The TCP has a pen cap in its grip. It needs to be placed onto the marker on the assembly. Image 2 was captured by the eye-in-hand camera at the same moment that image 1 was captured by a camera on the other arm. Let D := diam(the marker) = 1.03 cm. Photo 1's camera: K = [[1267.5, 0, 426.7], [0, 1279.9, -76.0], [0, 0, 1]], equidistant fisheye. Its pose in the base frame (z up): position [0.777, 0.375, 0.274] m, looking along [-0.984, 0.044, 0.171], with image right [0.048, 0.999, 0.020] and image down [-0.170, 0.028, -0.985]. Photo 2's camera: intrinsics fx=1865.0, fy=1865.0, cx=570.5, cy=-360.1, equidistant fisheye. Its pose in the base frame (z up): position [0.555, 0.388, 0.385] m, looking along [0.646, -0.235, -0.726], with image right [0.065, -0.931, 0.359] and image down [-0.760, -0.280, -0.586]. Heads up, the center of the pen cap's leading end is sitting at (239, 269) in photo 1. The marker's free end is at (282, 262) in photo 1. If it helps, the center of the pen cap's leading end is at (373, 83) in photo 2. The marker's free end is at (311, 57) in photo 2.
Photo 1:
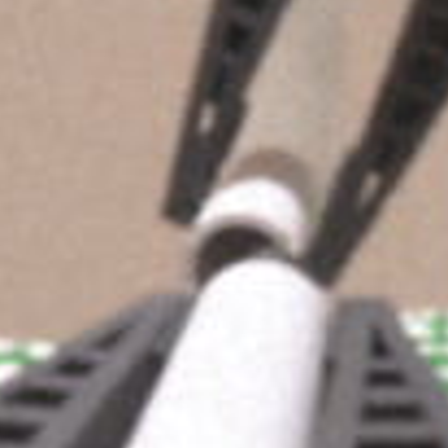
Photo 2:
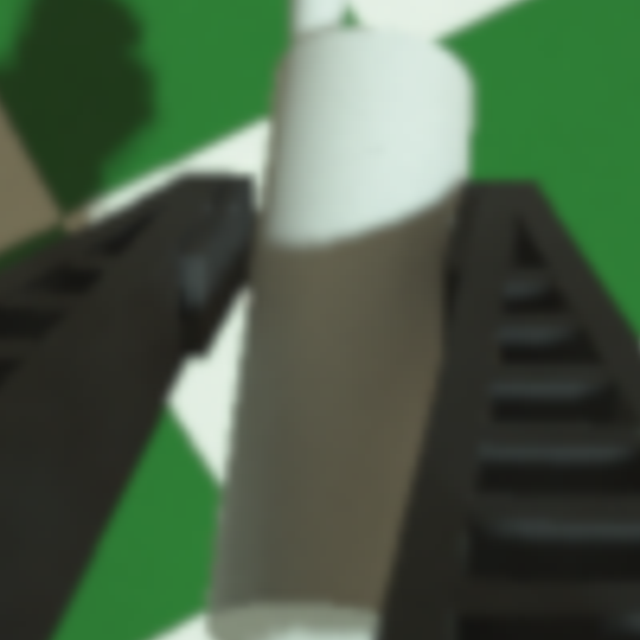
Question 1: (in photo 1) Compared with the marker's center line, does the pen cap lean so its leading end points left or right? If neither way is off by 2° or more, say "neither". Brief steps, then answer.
Leading end at (239, 269)
30 mm back along its center line: (261, 215)
If it were straight, that would be at (261, 215)
The difference has a component of 0.0 px left
At about 6.79 px/mm, that's 0.0 / 6.79 = 0.0 mm
Its back end leans asin(0.0 / 30) = 0° that way
Answer: neither
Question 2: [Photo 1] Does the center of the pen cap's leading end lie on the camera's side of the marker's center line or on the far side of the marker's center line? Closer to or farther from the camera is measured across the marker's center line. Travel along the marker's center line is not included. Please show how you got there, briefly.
Photo 1: leading end at (239, 269), marker at (282, 262)
Photo 2: leading end at (373, 83), marker at (311, 57)
Let g be the gap along the axis, d the offset away from photo 1's camera, and s the offset to the right in photo 1
s ≈ -4.7 mm
In photo 1 it looks -2.3 mm out along the axis: 0.27 g - 0.96 d - 0.05 s = -2.3
In photo 2 it looks 1.4 mm out along the axis: 0.81 g + 0.59 d + 0.07 s = 1.4
Solving: g = 0.2 mm, d = 2.7 mm
Answer: far side
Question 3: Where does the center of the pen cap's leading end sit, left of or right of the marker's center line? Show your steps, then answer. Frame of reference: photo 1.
Leading end at (239, 269), marker at (282, 262)
Gap along the axis ≈ 0.1 mm
Pushed straight on, it lands at (239, 269)
Its miss has a component of 37.9 px left
Scale that way ≈ 8.07 px/mm
Offset = 37.9 / 8.07 = 4.7 mm
Answer: left
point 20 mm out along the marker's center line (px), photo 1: (293, 225)
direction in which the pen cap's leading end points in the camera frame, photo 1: [0.04, 0.00, -1.00]
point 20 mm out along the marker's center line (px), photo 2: (283, 283)
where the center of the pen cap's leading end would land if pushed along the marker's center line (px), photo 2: (373, 82)
